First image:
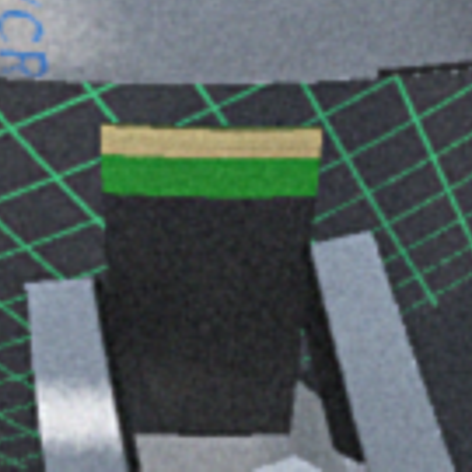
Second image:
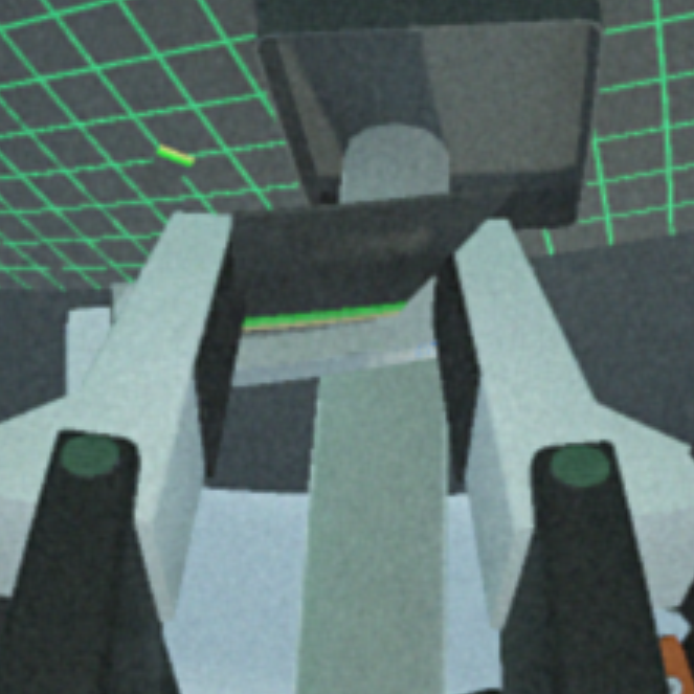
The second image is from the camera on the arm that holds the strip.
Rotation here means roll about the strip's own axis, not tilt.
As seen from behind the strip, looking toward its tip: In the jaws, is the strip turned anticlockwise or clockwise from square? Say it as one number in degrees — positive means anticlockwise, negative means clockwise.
9
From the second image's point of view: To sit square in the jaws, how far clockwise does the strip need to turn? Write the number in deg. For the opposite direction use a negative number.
9
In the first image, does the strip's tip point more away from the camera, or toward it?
toward
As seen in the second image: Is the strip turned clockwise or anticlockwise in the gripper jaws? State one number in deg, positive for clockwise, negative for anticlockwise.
-9
